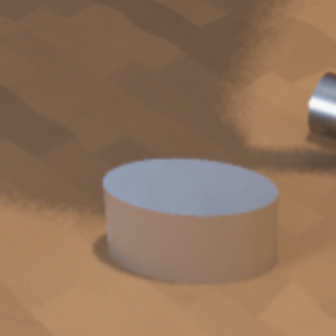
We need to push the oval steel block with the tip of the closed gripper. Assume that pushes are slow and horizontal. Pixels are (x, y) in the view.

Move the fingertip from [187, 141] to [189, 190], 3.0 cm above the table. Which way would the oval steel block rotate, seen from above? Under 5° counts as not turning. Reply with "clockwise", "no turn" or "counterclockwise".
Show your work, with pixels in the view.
In the view, it goes mostly down.
The center of mass is at [191, 221]. Projected to the push's height, it's at [190, 199].
The push's line passes through the center of mass.
Pushing down, through the center of mass, slides it with almost no turn.
Answer: no turn
